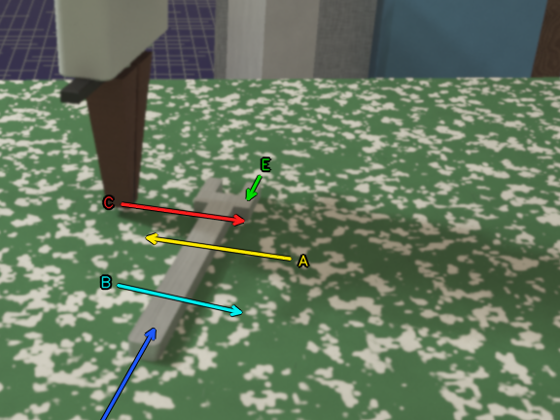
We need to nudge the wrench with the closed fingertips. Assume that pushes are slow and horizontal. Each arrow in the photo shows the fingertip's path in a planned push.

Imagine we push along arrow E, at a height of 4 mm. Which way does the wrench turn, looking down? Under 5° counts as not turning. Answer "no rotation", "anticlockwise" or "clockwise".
no rotation
